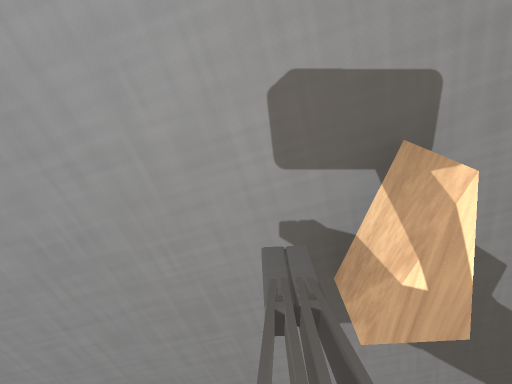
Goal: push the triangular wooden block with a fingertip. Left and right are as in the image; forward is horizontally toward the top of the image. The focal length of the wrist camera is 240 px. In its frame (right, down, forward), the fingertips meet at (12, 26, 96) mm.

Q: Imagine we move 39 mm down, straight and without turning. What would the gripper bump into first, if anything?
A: The table

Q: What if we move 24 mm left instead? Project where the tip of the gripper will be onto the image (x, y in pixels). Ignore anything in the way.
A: (224, 255)

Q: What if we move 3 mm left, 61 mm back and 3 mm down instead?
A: (272, 343)

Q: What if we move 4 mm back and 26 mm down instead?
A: (277, 226)

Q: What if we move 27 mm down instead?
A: (278, 220)

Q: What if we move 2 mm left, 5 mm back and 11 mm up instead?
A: (283, 286)
